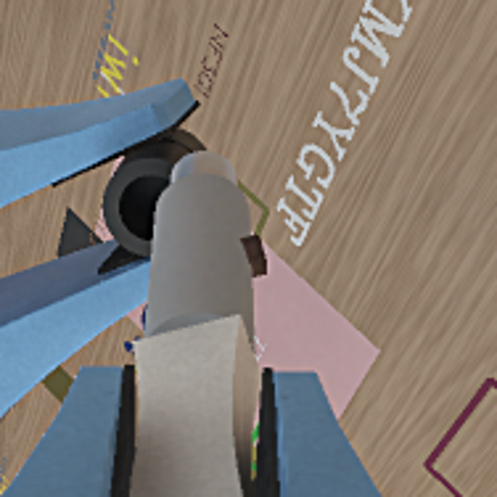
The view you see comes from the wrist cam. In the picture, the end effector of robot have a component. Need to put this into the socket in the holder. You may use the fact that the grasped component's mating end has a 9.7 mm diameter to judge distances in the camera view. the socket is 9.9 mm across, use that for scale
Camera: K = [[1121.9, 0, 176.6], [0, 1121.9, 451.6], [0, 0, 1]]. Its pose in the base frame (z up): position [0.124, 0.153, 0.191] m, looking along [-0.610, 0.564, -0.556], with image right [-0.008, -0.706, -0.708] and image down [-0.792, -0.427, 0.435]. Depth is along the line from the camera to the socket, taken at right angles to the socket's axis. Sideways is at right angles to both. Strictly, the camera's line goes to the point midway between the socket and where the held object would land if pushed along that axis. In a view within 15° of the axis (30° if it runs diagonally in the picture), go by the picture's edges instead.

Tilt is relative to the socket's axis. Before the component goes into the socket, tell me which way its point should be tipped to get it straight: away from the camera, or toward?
Away
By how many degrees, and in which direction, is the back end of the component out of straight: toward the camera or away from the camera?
11.5°, away from the camera
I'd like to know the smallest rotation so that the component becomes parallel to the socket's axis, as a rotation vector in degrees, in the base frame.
[-4, 10, 9]
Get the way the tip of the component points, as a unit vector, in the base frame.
[0.06, 0.68, -0.73]
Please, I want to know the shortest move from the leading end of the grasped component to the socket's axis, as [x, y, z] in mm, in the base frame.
[-4.9, 5.5, 5.6]
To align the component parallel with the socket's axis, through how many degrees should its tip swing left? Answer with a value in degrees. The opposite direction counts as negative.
-8.3
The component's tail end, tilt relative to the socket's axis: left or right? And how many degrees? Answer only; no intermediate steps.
8.3° right
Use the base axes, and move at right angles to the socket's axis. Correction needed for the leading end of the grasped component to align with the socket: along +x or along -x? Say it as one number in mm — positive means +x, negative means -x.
-4.9
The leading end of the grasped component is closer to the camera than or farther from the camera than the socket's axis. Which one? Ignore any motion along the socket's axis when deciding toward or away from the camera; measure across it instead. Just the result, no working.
Closer
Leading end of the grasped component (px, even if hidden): (203, 180)
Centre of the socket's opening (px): (152, 208)
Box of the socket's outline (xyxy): [118, 175, 185, 241]
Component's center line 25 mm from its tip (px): (201, 274)
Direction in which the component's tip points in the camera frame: [0.03, -0.66, 0.75]
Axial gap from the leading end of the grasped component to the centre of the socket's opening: 2.2 mm
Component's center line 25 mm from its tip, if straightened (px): (188, 230)
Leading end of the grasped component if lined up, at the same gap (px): (150, 212)
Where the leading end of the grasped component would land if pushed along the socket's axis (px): (205, 176)
